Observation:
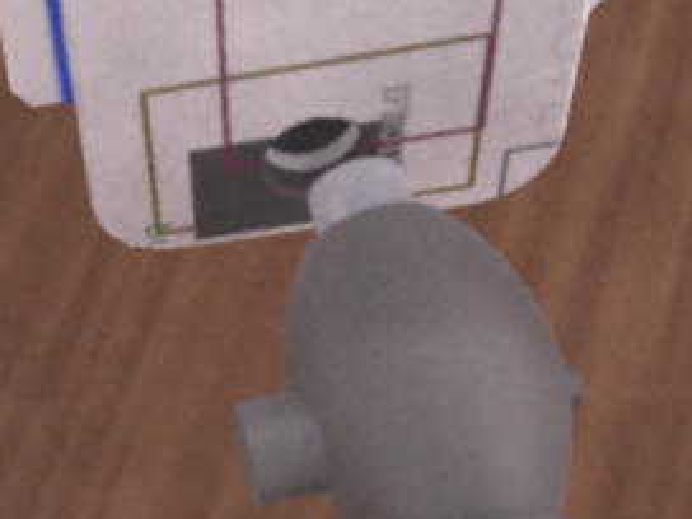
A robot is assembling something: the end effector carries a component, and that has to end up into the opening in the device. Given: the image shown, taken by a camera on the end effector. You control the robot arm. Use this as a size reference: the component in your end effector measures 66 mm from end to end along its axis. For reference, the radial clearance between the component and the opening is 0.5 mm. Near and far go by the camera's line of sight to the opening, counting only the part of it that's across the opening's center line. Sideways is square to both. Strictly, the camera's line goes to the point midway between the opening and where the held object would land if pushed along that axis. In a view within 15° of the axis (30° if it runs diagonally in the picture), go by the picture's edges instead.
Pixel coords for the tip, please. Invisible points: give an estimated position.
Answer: (353, 183)
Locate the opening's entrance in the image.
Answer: (316, 158)
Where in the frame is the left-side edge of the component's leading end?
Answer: (307, 199)
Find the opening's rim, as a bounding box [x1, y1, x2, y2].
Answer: [266, 120, 367, 195]
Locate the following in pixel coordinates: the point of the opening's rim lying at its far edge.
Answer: (325, 192)
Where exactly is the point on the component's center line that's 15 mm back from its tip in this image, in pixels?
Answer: (412, 362)
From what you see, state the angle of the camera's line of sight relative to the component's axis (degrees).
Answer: 62
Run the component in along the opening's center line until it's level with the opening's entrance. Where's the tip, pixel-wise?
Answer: (337, 123)
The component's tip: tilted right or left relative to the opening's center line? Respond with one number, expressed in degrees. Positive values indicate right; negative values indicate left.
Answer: -3
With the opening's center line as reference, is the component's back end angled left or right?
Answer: Right
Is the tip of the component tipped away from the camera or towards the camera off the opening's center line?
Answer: Towards
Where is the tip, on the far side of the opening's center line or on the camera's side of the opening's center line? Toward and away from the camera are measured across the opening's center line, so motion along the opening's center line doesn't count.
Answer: Camera's side
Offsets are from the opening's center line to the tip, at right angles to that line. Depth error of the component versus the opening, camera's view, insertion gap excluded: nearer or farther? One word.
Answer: nearer
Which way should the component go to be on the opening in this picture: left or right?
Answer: left
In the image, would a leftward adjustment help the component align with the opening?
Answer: Yes
